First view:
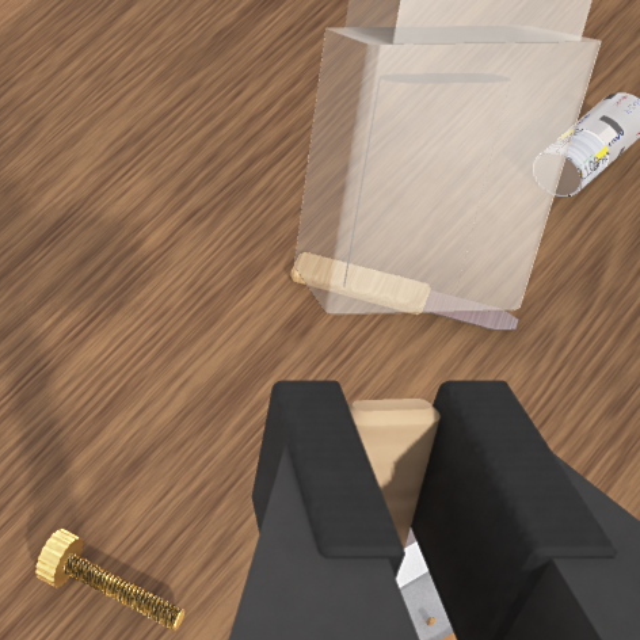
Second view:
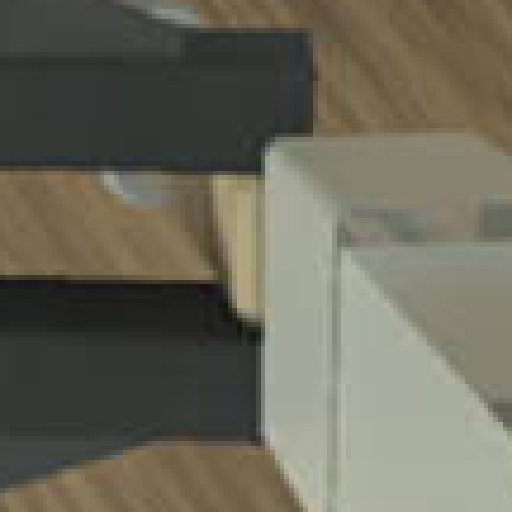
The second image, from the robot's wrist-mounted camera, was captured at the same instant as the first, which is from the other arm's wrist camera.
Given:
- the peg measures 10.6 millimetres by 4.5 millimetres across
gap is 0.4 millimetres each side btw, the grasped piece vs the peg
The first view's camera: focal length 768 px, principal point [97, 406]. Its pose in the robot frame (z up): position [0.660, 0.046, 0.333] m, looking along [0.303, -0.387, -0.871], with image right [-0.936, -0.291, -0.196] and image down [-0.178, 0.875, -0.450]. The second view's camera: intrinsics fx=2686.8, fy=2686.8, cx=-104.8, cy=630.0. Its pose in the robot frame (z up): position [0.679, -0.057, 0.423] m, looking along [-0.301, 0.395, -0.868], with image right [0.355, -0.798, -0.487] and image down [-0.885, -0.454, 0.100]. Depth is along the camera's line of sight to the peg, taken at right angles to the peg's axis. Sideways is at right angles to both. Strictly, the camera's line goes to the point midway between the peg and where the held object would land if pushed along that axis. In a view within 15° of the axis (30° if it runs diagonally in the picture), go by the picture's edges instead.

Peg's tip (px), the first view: [391, 404]
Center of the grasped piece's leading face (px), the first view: [399, 287]
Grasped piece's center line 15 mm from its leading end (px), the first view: [431, 137]
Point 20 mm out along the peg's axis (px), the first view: [433, 221]
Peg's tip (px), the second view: [271, 253]
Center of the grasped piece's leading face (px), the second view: [369, 290]
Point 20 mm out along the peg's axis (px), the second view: [323, 321]
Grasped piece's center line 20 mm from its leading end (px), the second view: [438, 367]
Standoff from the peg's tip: 12 mm
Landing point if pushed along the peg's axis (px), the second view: [336, 253]
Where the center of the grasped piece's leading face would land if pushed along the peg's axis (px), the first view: [379, 384]
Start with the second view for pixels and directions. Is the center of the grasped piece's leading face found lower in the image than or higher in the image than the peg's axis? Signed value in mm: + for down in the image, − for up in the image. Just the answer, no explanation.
0
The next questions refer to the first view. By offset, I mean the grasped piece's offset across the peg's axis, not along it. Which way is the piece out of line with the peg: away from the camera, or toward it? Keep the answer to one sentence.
It is out of line away from the camera.
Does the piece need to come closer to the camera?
Yes.
